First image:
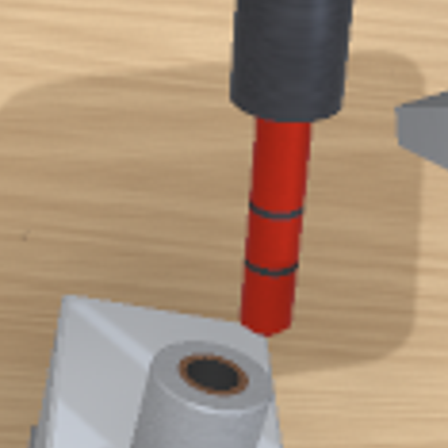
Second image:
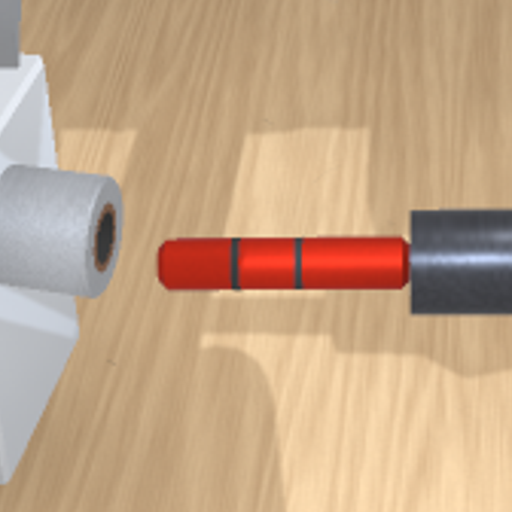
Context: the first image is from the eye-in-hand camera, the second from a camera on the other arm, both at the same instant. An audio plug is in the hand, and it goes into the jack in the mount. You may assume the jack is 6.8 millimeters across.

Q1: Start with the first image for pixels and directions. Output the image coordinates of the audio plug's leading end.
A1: [265, 325]
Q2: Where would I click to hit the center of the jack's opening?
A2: [213, 374]
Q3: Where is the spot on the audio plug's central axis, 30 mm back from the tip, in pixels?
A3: [286, 98]
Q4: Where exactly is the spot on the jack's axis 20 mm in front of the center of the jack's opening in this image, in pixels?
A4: [250, 233]
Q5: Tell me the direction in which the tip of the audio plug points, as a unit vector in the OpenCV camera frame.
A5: [-0.03, 0.88, 0.48]
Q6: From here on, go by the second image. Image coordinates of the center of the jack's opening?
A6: [105, 237]
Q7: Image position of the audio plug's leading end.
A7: [159, 264]
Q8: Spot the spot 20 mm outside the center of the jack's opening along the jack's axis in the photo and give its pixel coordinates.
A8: [259, 259]
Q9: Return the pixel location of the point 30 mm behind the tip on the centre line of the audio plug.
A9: [410, 262]
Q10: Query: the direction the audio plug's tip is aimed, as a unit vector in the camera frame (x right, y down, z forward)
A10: [-0.98, 0.00, 0.20]
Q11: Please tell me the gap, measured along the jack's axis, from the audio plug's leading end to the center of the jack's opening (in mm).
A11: 8.6 mm
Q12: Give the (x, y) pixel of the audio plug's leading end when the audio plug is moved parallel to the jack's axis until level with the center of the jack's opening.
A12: [93, 255]
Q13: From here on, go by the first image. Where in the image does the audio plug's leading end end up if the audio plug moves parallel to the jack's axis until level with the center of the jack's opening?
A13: [248, 383]
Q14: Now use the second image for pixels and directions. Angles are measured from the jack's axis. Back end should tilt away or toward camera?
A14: toward
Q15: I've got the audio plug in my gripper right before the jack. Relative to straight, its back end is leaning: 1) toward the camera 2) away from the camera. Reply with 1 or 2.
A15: 2
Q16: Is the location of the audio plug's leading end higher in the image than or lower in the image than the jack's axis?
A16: Lower
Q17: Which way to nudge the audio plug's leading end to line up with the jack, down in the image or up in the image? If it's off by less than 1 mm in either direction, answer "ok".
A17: Up
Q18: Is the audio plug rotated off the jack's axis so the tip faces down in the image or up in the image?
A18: Down
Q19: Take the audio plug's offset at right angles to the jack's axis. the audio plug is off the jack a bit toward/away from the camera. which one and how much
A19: toward, 3.9 mm
